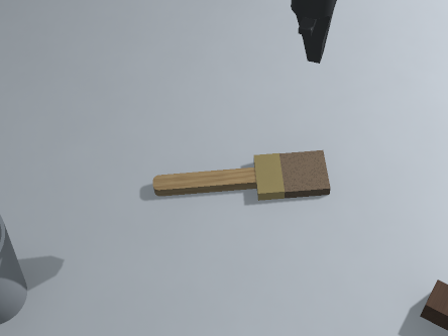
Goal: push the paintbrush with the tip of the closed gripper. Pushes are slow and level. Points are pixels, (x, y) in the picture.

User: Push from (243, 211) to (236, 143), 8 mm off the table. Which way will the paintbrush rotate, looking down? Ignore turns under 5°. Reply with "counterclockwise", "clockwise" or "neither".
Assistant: clockwise

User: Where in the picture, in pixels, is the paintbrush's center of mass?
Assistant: (257, 177)

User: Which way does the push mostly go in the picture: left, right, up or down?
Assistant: up
